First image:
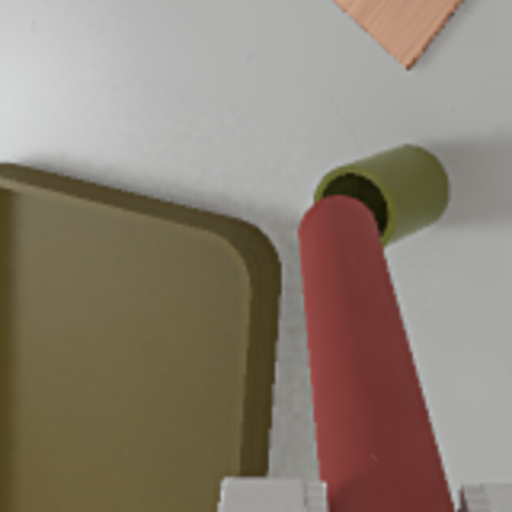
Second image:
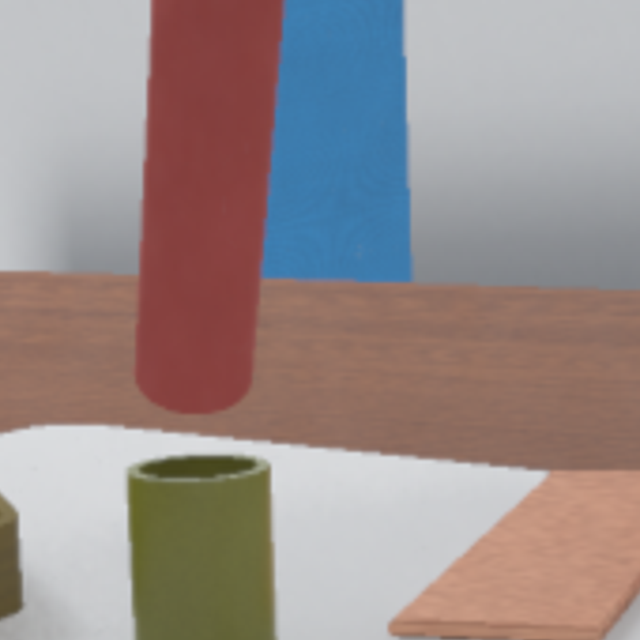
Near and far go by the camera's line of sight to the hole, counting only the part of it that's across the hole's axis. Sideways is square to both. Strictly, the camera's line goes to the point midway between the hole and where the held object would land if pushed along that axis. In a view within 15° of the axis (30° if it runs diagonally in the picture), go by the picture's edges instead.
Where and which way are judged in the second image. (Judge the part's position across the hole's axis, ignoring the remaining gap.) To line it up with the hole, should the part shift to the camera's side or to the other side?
the other side
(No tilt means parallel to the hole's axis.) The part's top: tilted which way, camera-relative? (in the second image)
Toward the camera.
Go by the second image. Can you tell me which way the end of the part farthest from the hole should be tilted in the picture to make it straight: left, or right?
Left
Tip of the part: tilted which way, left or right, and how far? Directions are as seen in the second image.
5° to the left
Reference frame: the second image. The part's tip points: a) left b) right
a
